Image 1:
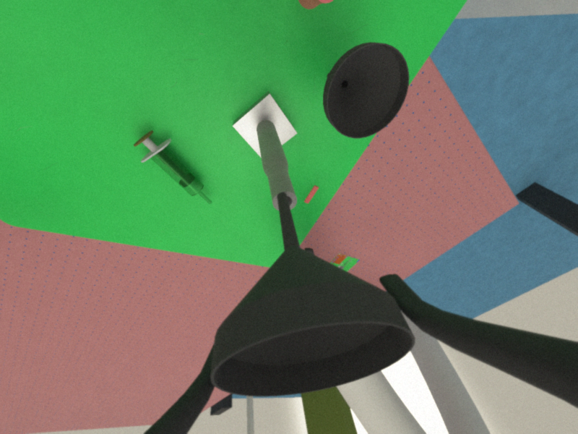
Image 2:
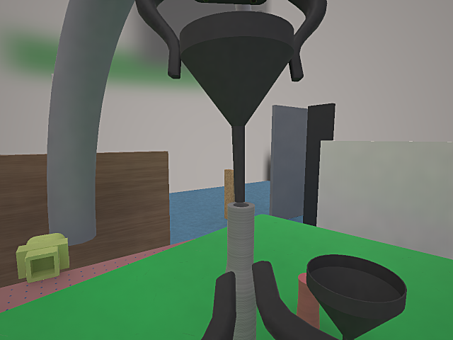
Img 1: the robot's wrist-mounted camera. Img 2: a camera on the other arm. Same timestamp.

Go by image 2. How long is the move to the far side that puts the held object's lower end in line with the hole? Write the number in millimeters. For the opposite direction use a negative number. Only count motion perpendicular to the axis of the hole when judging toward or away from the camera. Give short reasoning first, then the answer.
Image 2: leading end at (239, 201), hole at (241, 204)
Image 1: leading end at (282, 196), hole at (284, 201)
Let g be the gap along the axis, d the offset away from image 2's camera, and s the offset to the right in image 2
s ≈ -0.7 mm
In image 2 it looks 2.0 mm out along the axis: 0.97 g + 0.26 d = 2.0
In image 1 it looks -3.7 mm out along the axis: 0.6 g - 0.8 d - 0.02 s = -3.7
Solving: g = 0.7 mm, d = 5.2 mm
Answer: -5.2
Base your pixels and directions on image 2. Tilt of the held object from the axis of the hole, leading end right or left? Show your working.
Leading end at (239, 201)
50 mm back along its center line: (237, 114)
If it were straight, that would be at (240, 114)
The difference has a component of 3.0 px left
At about 1.79 px/mm, that's 3.0 / 1.79 = 1.7 mm
Its tail end leans asin(1.7 / 50) = 2° that way, so its leading end points right
Answer: Right
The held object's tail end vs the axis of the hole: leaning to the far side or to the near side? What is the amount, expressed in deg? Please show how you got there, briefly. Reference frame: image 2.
If it were straight, the held object would be seen about 76° from end-on
It's seen about 75° from end-on
Its tail end leans 76 - 75 = 1° to the near side, so its leading end points to the far side
Answer: Near side, 1 degree
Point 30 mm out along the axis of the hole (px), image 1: (293, 235)
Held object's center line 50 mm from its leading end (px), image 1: (295, 263)
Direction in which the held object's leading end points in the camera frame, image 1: [-0.14, -0.65, 0.75]
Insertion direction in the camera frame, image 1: [-0.17, -0.64, 0.75]
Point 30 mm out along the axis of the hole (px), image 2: (241, 151)
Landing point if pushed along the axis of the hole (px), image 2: (239, 202)
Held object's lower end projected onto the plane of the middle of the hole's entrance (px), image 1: (281, 195)
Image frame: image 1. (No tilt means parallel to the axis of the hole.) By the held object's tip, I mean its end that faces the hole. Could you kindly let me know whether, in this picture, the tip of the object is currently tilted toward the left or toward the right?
The tip is tilted toward the right.
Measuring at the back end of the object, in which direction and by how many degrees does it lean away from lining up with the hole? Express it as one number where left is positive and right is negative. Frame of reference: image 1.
+2°
